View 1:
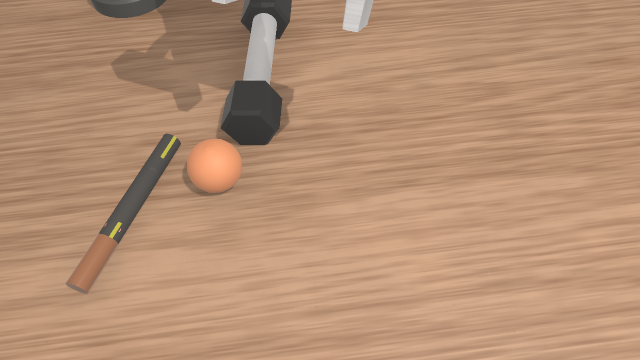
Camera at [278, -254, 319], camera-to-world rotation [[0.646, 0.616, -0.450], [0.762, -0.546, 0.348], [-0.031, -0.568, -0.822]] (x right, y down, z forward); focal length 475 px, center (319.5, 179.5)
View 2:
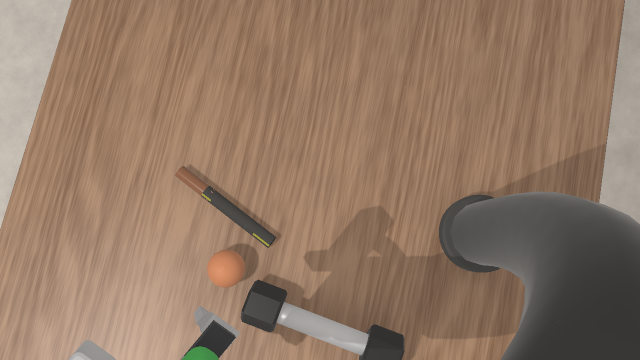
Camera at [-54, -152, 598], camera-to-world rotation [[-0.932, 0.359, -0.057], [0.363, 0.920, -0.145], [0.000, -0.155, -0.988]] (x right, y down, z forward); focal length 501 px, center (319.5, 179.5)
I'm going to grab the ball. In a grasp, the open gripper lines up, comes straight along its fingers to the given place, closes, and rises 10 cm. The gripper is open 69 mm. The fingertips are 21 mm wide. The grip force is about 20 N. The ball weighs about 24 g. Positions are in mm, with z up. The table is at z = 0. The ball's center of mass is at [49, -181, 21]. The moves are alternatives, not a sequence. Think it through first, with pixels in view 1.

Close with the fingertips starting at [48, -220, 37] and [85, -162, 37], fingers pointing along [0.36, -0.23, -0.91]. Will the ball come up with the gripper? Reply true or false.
Open fingertips: [163, 181] and [257, 168]
Their height above the table: 37 mm
Way in: clear.
The fingers overlap it by 10 mm from their tips.
They meet a corner or a slope.
That's too steep for friction to hold.
Answer: false

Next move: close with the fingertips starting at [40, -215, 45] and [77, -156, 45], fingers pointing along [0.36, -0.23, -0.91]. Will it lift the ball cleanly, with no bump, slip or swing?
Open fingertips: [162, 163] and [256, 151]
Their height above the table: 45 mm
Way in: clear.
The fingers overlap it by 2 mm from their tips.
They meet a corner or a slope.
That's too steep for friction to hold.
Answer: No

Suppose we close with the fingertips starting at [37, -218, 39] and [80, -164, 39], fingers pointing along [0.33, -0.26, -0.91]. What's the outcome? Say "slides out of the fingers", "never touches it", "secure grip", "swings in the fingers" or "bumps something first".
Open fingertips: [159, 168] and [251, 164]
Their height above the table: 39 mm
Way in: clear.
The fingers overlap it by 9 mm from their tips.
They meet a corner or a slope.
That's too steep for friction to hold.
Answer: slides out of the fingers

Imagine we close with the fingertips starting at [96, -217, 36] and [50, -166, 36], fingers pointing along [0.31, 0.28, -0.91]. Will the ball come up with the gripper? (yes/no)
Open fingertips: [203, 222] and [227, 144]
Their height above the table: 36 mm
Way in: a finger hits the ball at [211, 140].
Answer: no
